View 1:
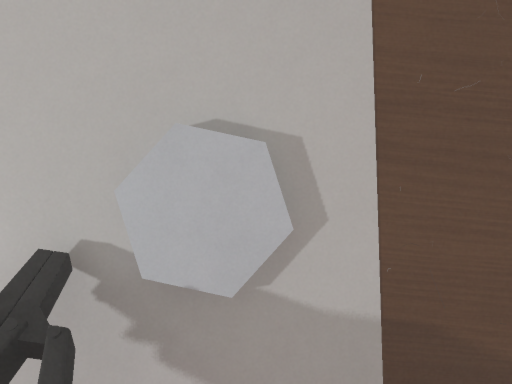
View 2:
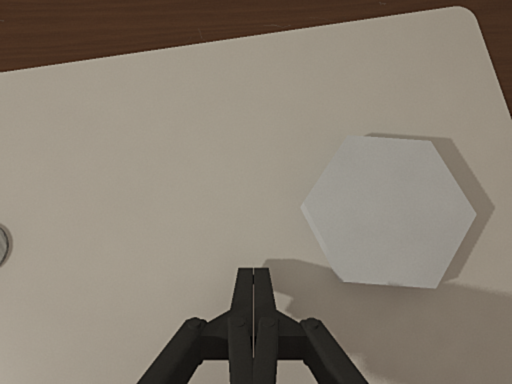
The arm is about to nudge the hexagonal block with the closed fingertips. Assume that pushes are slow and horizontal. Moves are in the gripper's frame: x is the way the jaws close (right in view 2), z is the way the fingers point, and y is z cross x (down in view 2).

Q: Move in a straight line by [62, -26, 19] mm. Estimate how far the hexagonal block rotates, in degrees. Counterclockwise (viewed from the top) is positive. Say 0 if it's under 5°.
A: 0

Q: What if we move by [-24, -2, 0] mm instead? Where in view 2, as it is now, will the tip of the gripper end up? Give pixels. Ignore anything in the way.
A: [198, 273]
